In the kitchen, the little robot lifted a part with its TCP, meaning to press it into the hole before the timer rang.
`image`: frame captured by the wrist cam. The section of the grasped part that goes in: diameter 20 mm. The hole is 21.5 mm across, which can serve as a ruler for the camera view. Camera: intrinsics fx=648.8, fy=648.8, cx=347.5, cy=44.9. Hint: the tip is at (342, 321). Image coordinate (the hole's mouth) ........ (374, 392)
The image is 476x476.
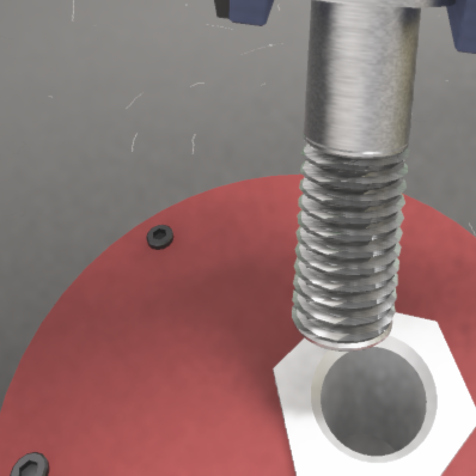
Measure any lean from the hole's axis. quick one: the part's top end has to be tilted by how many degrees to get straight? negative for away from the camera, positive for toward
+27°

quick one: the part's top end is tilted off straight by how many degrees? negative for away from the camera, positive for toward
-27°

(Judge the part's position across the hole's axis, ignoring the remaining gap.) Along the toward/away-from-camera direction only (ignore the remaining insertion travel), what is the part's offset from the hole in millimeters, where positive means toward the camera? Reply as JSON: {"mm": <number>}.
{"mm": -4.8}

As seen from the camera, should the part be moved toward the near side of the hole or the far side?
near
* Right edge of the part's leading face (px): (389, 326)
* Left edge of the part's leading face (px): (296, 316)
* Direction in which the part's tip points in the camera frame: [-0.07, 0.98, 0.17]
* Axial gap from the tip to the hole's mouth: 16.3 mm
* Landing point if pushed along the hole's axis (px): (340, 365)
